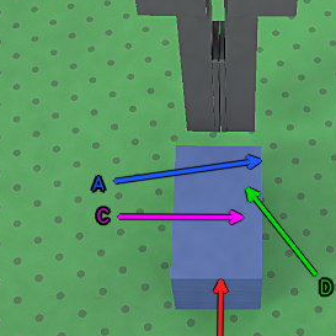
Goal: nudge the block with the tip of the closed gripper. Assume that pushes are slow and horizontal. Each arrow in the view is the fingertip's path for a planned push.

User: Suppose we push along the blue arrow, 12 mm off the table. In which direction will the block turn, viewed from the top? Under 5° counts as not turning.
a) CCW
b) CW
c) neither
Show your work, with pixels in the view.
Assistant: The push goes from (116, 181) to (258, 160).
In the view, it goes mostly right.
The center of mass is at (218, 228).
The push's line passes above the center of mass.
Pushing right, above the center of mass, turns it clockwise.
Answer: b
